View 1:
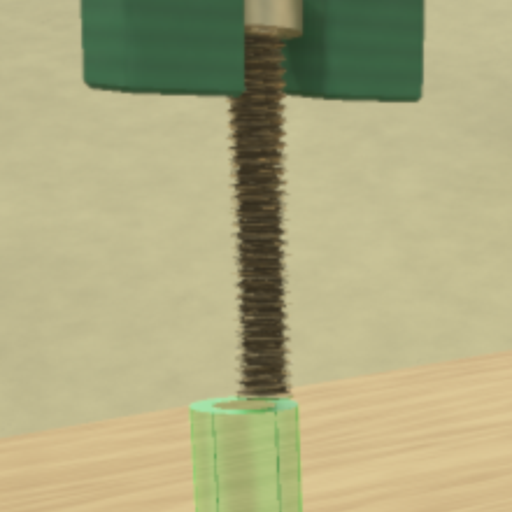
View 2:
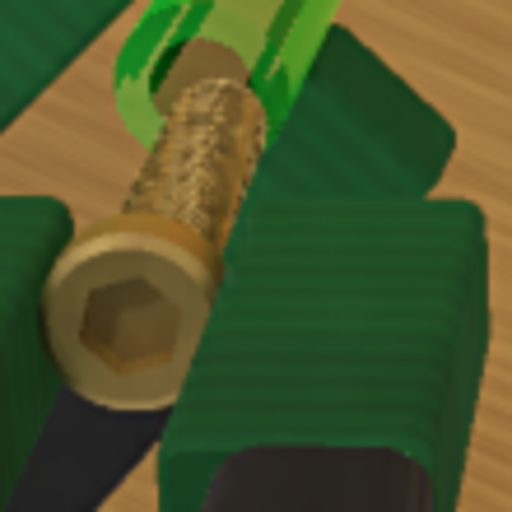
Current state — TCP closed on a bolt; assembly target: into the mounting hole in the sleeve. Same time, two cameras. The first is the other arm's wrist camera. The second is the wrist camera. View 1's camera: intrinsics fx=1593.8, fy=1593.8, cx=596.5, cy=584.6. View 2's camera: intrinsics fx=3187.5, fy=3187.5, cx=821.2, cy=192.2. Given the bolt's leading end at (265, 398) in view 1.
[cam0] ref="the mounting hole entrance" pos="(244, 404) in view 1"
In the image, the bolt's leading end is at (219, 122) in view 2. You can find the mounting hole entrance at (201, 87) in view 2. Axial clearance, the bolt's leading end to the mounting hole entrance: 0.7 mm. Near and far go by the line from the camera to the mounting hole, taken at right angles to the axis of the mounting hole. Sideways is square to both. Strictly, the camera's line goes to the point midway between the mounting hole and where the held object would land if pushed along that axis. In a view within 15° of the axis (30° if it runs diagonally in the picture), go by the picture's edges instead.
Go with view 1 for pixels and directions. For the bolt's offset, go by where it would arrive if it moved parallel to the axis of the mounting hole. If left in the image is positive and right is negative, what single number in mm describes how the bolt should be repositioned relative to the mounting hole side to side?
+1.7 mm

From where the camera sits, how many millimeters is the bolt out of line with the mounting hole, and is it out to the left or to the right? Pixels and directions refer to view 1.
1.7 mm, to the right

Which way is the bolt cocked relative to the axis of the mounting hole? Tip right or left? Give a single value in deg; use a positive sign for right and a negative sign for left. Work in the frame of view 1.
-1

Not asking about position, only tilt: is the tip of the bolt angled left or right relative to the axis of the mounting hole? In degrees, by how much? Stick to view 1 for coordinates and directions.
1° left

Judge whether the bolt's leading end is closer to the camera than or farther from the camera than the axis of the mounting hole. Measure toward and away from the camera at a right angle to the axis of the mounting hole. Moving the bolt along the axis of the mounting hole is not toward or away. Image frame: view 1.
closer

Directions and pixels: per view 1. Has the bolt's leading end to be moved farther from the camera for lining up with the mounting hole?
yes

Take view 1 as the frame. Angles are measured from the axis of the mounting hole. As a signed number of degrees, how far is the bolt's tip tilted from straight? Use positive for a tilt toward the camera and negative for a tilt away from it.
+5°

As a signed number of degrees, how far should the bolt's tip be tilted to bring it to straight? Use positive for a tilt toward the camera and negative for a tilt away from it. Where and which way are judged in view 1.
-5°
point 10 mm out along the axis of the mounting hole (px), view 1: (238, 284)
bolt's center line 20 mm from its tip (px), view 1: (257, 151)
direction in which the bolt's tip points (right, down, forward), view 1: [-0.01, 0.98, 0.18]
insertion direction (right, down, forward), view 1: [-0.01, 0.96, 0.27]
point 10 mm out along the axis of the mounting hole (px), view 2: (165, 151)
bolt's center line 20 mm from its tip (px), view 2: (170, 236)
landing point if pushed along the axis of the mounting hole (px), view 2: (222, 118)
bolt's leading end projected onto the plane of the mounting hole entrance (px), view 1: (265, 406)
